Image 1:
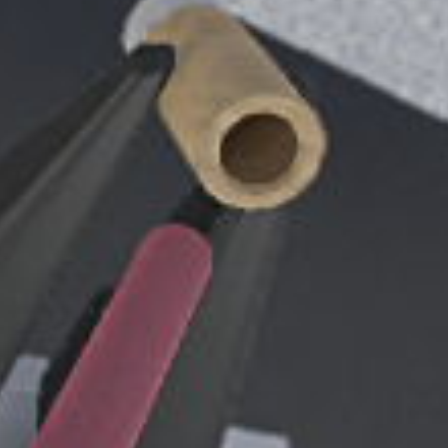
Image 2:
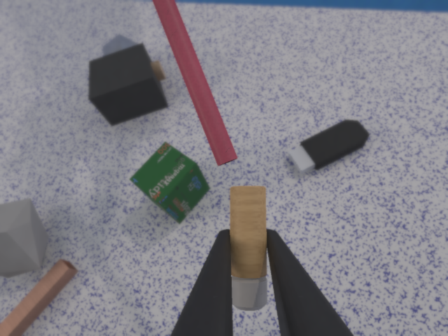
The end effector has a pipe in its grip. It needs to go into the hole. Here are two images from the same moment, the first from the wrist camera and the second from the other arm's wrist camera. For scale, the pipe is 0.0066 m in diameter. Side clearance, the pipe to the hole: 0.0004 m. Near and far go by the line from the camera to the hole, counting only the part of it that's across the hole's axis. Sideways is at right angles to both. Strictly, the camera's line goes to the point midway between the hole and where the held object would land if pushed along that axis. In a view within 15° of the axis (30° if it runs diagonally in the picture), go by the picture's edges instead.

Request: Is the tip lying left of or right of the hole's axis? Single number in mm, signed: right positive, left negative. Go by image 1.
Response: -11.4

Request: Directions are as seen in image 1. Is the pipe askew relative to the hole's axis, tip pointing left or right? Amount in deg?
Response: Right, 17 deg

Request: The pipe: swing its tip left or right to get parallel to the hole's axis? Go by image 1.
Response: Left

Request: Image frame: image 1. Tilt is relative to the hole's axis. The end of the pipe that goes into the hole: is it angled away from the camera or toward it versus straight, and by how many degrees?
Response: Away from the camera, 14°

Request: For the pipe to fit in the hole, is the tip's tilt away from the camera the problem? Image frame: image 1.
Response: Yes

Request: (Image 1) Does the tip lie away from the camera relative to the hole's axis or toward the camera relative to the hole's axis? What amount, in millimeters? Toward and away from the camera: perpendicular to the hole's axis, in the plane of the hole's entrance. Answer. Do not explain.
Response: Away, 1.7 mm

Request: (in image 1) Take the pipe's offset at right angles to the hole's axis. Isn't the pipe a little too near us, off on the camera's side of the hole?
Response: No
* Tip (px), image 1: [175, 258]
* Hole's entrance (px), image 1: [260, 151]
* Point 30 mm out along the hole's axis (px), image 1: [357, 287]
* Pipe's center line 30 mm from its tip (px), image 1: [107, 397]
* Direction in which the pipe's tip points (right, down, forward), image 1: [0.37, -0.39, 0.84]
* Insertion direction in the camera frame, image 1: [0.00, -0.44, 0.90]
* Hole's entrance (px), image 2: [247, 186]
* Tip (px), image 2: [227, 162]
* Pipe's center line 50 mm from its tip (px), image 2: [168, 13]
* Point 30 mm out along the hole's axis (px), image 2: [247, 99]
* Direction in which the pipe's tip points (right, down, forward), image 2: [0.37, 0.93, -0.05]
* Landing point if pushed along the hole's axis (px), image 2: [227, 185]
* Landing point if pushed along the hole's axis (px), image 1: [160, 228]
